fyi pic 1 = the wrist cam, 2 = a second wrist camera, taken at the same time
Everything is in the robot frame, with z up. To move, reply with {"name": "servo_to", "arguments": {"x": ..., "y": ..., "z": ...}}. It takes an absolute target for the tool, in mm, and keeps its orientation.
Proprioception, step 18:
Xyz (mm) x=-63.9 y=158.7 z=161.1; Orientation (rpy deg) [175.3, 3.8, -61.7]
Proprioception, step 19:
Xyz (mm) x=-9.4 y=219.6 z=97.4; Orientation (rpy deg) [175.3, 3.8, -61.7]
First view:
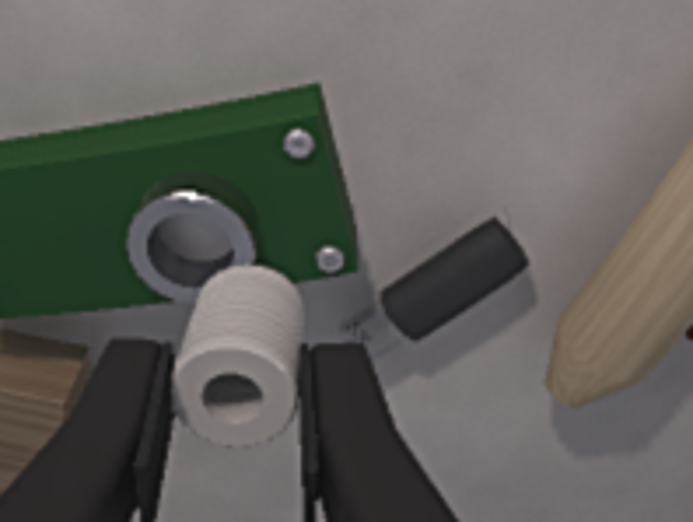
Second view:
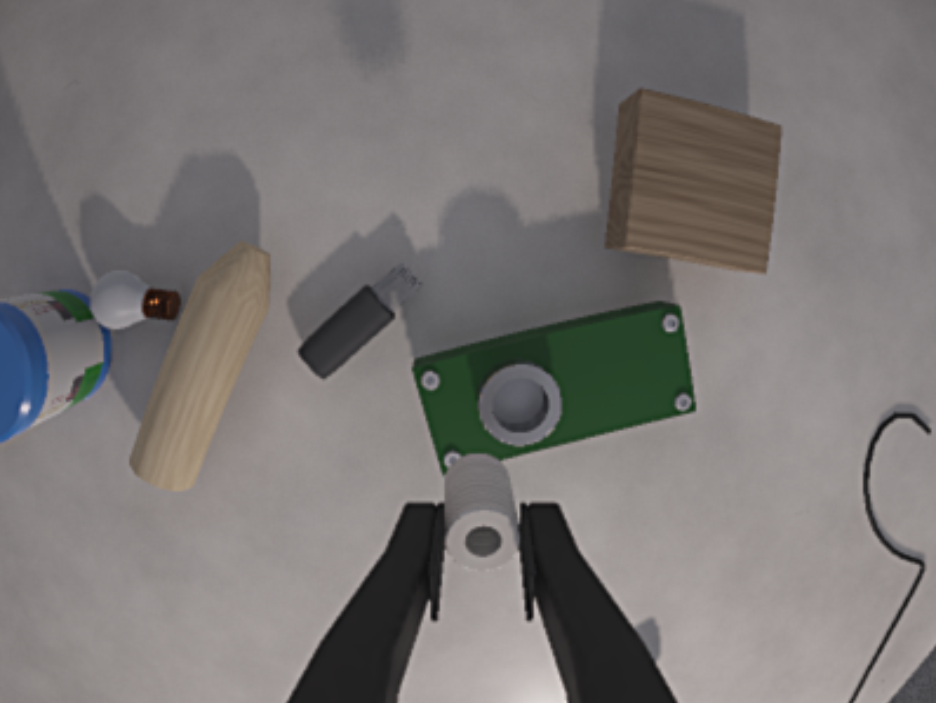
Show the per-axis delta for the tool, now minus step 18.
x=54.5 y=60.9 z=-63.7

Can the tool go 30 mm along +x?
{"name": "servo_to", "arguments": {"x": 20.6, "y": 219.6, "z": 97.4}}
